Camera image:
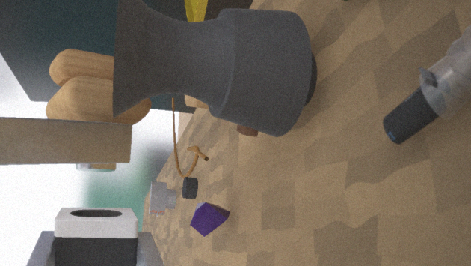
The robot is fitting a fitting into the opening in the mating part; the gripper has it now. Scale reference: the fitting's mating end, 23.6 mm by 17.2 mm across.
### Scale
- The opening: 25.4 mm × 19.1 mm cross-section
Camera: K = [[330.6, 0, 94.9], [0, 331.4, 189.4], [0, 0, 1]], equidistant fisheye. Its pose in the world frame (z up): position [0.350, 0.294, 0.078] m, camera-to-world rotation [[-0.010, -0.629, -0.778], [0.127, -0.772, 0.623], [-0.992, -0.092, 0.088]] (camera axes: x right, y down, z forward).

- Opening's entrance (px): (96, 213)
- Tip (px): (95, 170)
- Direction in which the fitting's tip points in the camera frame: [-0.01, 1.00, -0.04]
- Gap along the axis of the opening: 20.9 mm
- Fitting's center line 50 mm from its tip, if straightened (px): (96, 83)
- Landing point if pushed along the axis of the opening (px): (95, 206)
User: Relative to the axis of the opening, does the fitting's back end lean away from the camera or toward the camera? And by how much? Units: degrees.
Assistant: Away, 9.2 degrees
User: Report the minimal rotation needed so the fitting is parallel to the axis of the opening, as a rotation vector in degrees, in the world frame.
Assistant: [0, 1, -9]
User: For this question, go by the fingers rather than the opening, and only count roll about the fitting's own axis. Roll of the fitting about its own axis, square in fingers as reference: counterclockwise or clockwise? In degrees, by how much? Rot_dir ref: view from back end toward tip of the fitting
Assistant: Clockwise, 11.5 degrees
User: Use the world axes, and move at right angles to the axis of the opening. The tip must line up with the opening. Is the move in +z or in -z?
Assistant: -z
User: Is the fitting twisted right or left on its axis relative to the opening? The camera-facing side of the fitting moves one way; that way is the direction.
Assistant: Right
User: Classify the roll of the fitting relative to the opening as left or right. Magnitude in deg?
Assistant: Right, 23.2 degrees
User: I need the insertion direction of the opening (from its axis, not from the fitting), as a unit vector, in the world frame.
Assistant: [-0.72, -0.69, -0.07]
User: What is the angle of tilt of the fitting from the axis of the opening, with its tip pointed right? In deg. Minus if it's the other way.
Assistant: 0.0
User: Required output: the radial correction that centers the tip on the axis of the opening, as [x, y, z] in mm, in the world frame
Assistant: [13.6, -14.0, -2.5]
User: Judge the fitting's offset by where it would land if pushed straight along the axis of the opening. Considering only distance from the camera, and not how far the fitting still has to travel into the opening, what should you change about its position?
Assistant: Move it closer to the camera
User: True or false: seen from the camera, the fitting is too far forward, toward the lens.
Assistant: False
